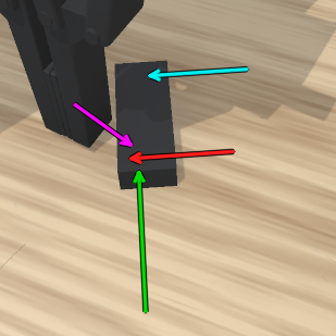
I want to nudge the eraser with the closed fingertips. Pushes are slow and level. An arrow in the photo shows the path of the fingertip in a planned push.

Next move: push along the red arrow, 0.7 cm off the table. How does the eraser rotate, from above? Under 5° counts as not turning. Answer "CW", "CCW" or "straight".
CW
